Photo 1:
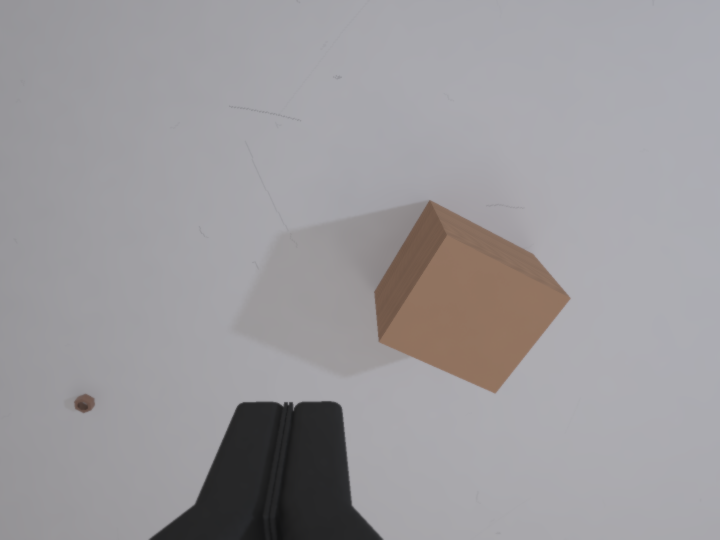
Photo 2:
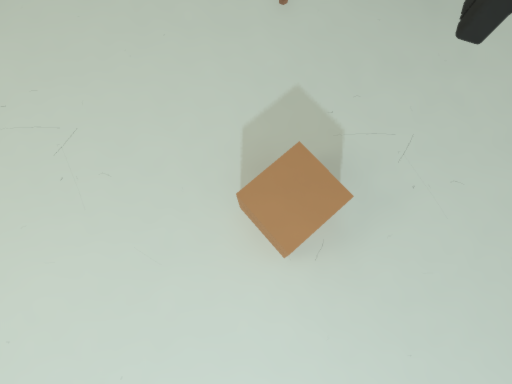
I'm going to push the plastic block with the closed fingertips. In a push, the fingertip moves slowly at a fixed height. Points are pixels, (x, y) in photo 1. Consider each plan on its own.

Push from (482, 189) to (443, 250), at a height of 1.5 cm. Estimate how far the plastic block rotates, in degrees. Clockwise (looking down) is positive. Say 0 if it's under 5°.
-28

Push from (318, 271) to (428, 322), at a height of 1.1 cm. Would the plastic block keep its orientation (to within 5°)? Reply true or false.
false

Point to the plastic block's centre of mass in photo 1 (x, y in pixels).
(461, 294)

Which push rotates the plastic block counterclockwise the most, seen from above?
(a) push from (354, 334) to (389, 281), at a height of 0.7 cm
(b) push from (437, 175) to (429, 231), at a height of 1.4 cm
(b)

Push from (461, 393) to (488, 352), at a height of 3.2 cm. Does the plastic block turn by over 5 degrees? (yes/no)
yes

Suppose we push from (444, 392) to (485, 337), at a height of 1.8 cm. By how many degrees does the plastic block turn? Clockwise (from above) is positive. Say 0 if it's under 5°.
-19

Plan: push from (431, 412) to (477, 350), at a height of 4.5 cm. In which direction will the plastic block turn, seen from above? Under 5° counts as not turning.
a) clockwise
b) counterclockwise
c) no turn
b
